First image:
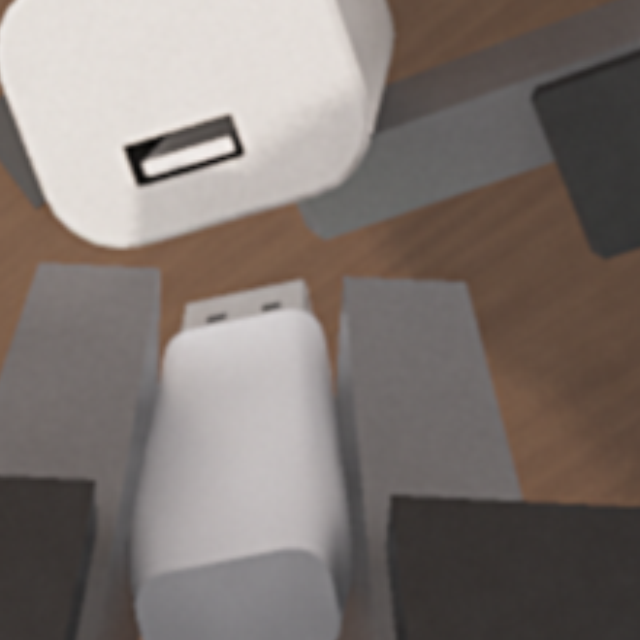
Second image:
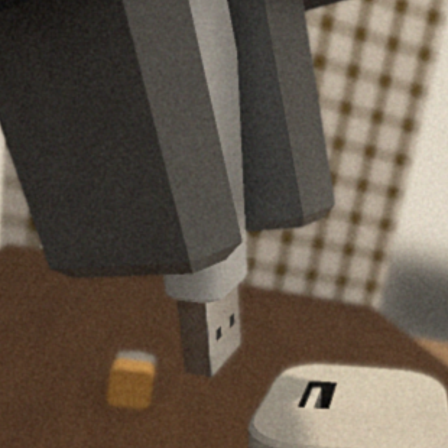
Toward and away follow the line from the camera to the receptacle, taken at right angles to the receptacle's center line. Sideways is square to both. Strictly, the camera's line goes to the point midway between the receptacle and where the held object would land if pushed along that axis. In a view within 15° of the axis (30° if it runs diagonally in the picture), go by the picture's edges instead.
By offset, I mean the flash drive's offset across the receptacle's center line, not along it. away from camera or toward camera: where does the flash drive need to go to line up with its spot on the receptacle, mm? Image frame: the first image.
toward camera, 9.3 mm

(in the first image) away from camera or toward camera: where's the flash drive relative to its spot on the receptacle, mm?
away from camera, 9.3 mm

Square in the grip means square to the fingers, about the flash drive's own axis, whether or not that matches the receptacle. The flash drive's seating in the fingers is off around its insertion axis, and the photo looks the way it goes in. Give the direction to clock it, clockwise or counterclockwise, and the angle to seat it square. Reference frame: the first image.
clockwise, 15.1°

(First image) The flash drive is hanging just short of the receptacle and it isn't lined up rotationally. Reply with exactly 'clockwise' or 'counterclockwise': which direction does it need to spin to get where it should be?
counterclockwise

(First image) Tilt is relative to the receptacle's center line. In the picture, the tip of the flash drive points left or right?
left

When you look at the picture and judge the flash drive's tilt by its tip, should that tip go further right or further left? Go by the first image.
The tip should go further right.

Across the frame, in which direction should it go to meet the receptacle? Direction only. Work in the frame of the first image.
left

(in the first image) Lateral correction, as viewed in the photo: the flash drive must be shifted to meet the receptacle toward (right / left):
Left

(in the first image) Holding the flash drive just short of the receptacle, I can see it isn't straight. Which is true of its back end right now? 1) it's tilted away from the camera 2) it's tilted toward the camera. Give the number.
2

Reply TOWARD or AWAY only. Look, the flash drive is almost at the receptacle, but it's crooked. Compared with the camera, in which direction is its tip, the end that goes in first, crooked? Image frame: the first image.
AWAY
